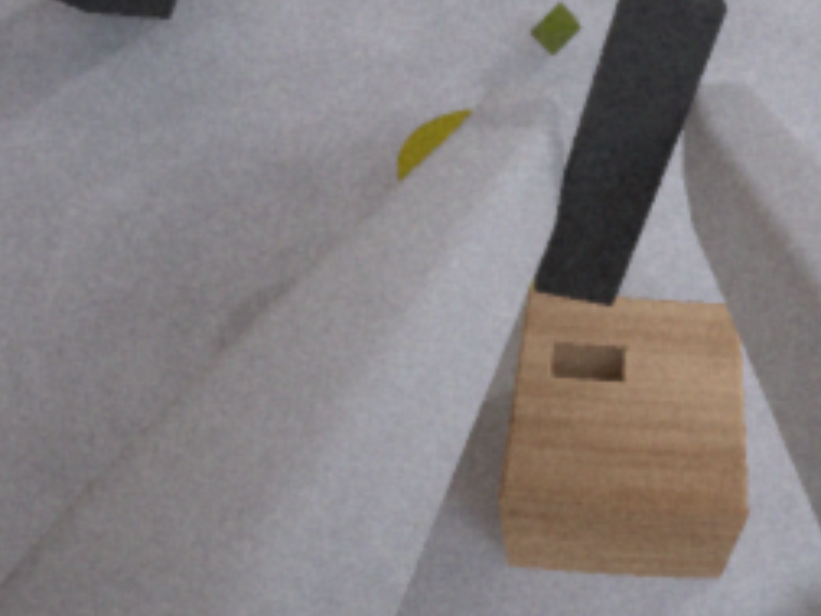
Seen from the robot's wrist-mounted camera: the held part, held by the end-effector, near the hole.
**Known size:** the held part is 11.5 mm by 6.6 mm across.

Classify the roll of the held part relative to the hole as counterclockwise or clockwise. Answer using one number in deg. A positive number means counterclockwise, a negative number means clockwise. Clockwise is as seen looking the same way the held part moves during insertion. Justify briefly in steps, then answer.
Across its tip, its midline runs from [534, 277] to [611, 292]
Matched to the hole, that would run from [534, 275] to [611, 294]
So it's rolled about 3° counterclockwise
=> +3
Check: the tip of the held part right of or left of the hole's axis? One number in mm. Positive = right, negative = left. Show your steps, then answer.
Tip at [573, 285], hole at [588, 360]
Gap along the axis ≈ 23.3 mm
Pushed straight in, it lands at [571, 372]
Its miss has a component of 16.6 px left
Scale that way ≈ 6.07 px/mm
Offset = 16.6 / 6.07 = 2.7 mm
=> -2.7
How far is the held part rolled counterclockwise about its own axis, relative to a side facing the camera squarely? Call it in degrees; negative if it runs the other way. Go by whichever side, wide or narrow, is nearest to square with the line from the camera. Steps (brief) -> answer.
Across its tip, its midline runs from [534, 277] to [611, 292]
Square to the camera, that would run from [535, 271] to [610, 298]
So it's rolled about 12° counterclockwise
=> +12
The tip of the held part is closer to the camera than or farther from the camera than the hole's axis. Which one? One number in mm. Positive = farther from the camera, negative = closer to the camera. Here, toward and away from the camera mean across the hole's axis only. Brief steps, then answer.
Tip at [573, 285], hole at [588, 360]
Gap along the axis ≈ 23.3 mm
Pushed straight in, it lands at [571, 372]
Its miss has a component of 11.7 px closer to the camera
Scale that way ≈ 5.02 px/mm
Offset = 11.7 / 5.02 = 2.3 mm
=> -2.3
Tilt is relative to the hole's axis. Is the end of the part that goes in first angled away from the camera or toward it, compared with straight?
toward
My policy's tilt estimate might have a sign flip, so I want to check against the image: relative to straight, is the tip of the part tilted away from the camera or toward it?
The tip is tilted toward the camera.
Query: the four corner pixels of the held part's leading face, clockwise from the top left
[535, 262], [610, 277], [612, 308], [533, 292]
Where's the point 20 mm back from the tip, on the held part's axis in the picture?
[611, 175]
